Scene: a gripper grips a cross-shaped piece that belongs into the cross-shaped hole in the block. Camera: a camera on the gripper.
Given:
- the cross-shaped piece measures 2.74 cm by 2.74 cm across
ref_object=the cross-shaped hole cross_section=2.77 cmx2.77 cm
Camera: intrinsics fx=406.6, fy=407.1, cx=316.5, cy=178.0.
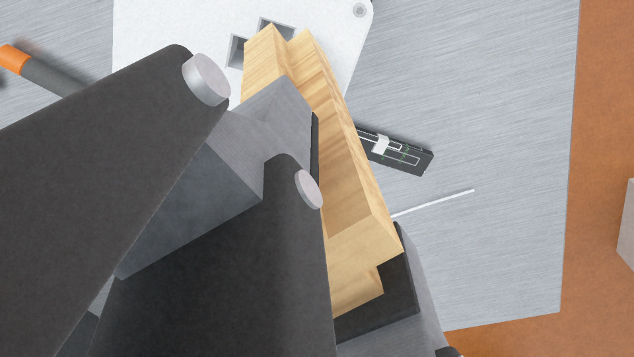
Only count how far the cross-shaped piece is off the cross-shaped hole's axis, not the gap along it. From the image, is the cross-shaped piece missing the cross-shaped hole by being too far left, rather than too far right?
No
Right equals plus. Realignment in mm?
-5.1 mm
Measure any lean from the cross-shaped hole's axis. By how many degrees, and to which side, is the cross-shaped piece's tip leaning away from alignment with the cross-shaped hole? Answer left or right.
8 degrees, left
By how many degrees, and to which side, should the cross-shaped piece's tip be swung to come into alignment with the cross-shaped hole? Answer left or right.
8 degrees, right
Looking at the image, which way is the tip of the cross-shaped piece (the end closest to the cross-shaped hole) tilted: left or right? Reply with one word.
left
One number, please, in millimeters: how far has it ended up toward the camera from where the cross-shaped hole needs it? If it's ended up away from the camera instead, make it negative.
+3.2 mm
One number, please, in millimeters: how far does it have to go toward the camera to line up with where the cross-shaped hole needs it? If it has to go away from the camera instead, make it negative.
-3.2 mm
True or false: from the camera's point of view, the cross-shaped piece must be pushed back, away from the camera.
True
